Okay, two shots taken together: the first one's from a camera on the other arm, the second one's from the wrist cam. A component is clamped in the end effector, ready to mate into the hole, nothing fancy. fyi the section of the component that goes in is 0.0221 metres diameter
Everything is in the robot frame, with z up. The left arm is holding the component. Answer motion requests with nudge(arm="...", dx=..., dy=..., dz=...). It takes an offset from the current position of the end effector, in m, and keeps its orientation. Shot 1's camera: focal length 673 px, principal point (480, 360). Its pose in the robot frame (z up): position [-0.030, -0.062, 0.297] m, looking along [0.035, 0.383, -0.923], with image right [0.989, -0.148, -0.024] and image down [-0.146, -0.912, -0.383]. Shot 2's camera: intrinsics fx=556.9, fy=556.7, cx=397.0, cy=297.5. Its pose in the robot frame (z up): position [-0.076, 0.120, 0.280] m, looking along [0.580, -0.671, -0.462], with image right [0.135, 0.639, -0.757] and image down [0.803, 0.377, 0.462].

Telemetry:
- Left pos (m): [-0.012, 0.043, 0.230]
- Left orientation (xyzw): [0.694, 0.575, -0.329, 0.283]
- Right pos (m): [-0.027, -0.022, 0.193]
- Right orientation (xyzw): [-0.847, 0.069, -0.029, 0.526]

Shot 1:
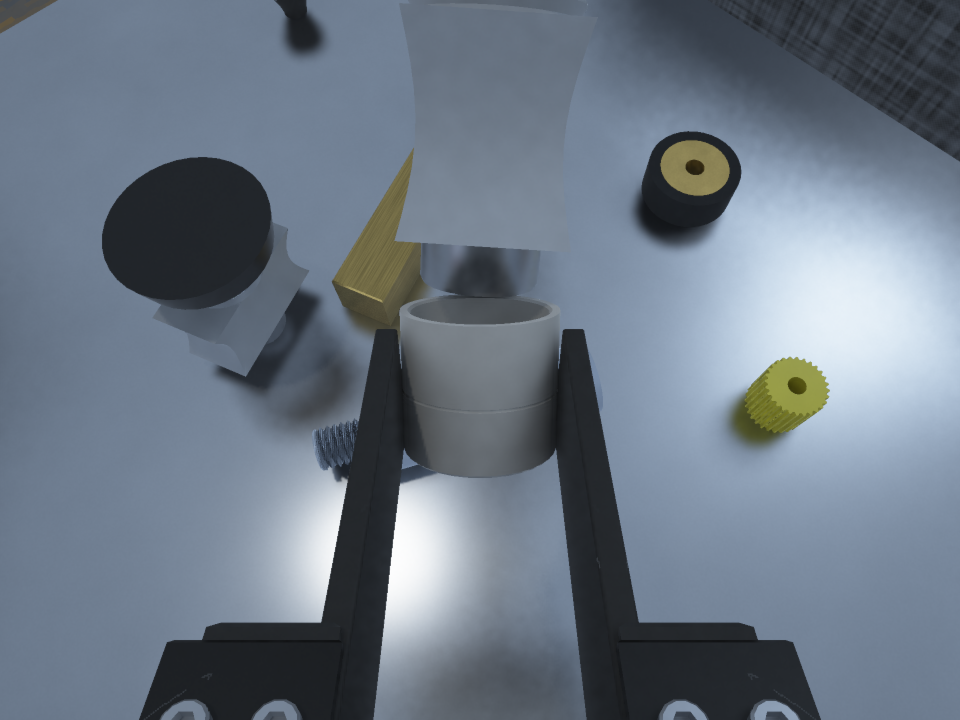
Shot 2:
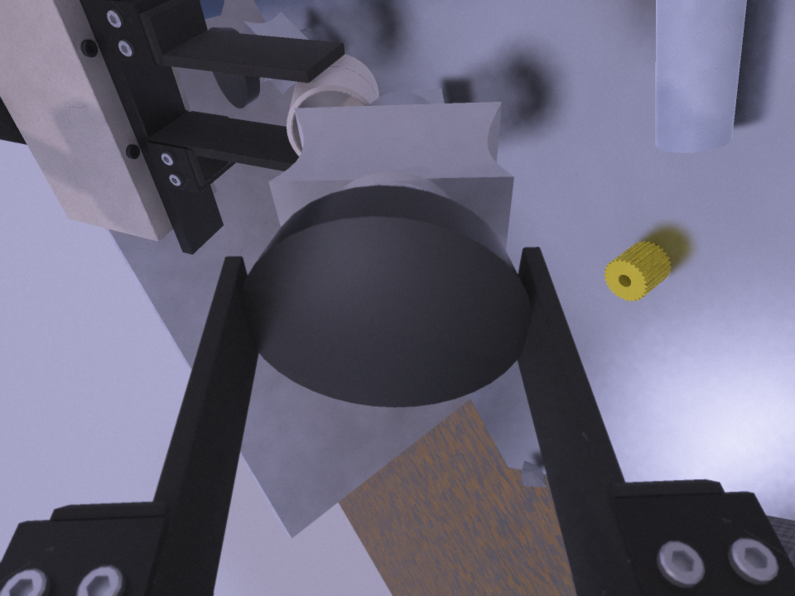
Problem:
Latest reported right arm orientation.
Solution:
[-0.847, 0.069, -0.029, 0.526]

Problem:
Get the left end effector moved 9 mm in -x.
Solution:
nudge(arm="left", dx=-0.009, dy=0.000, dz=0.000)

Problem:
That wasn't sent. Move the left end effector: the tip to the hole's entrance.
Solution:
nudge(arm="left", dx=-0.001, dy=-0.013, dz=0.014)
